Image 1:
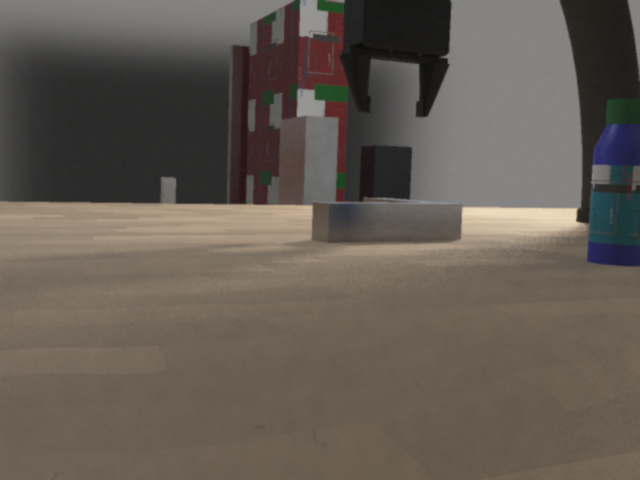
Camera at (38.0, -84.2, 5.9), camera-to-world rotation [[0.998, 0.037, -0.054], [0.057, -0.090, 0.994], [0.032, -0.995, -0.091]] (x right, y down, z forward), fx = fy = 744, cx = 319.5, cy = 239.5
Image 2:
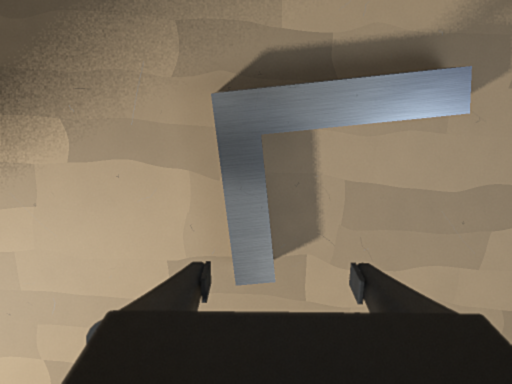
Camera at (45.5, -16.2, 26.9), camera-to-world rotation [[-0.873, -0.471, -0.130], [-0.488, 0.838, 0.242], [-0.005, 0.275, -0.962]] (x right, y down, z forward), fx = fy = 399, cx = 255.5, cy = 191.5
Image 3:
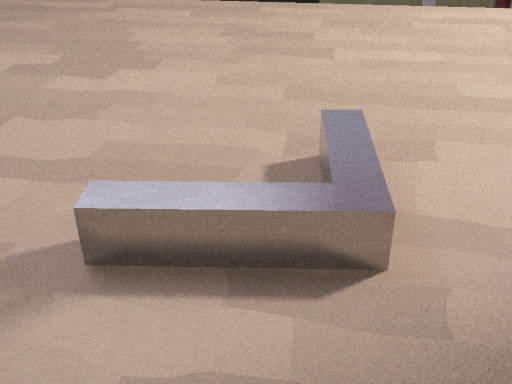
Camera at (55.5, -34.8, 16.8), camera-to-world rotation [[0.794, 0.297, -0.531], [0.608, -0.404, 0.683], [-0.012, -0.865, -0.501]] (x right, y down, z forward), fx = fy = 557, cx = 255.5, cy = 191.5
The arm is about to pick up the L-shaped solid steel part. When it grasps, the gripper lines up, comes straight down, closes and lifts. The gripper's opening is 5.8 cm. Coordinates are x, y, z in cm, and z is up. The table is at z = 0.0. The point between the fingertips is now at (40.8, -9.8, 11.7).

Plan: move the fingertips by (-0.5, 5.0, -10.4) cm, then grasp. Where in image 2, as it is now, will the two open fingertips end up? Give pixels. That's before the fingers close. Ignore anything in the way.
(201, 262) and (284, 263)

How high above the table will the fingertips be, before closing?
1.3 cm

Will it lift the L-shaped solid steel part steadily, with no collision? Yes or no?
No

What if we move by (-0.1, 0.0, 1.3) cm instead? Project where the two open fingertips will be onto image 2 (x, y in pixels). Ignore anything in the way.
(210, 288) and (359, 290)

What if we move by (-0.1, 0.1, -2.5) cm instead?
(218, 250) and (339, 251)
